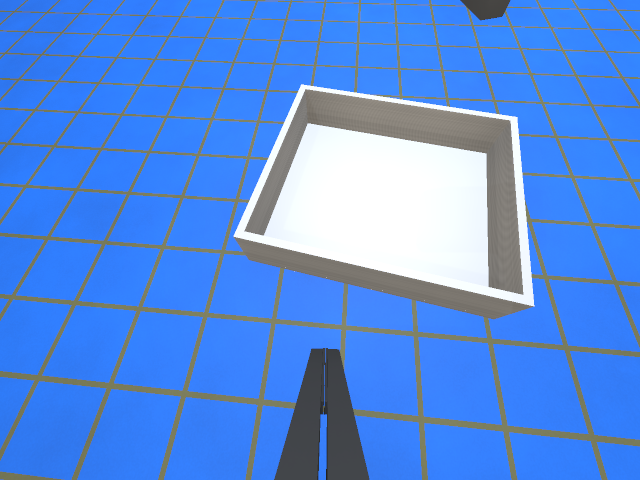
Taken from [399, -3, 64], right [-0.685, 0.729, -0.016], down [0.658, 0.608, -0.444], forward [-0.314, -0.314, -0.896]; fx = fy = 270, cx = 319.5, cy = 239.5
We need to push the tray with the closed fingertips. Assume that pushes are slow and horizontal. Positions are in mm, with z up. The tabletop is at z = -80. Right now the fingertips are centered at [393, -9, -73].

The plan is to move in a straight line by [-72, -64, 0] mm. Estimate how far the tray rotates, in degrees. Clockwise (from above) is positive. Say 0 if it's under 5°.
25

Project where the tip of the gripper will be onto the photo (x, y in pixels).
[328, 186]

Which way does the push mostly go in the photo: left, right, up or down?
up

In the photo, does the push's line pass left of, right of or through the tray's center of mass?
Left of it
